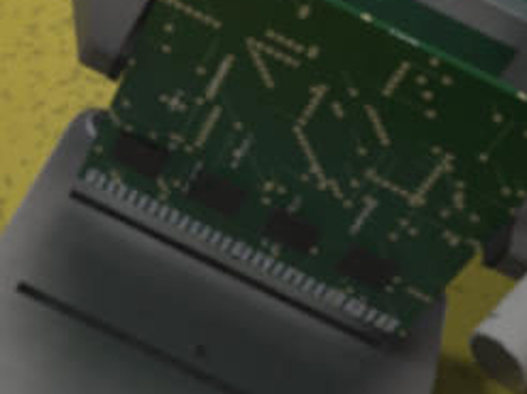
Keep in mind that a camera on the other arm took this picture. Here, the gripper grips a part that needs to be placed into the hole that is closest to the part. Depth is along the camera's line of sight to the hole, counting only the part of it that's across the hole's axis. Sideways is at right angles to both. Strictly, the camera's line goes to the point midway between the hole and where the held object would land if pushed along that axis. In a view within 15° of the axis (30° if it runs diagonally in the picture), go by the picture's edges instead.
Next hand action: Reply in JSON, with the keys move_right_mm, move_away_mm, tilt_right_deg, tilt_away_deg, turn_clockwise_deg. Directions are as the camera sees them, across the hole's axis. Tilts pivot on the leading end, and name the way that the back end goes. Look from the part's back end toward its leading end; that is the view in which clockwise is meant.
{"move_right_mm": 0.0, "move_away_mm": 0.0, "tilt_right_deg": 0, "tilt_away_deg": 0, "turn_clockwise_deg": 0}
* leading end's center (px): [240, 254]
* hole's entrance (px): [229, 271]
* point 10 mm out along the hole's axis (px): [249, 241]
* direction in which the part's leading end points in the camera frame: [-0.37, 0.70, 0.61]
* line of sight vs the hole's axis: 36°
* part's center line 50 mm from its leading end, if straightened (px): [357, 76]
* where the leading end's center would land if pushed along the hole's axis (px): [229, 271]
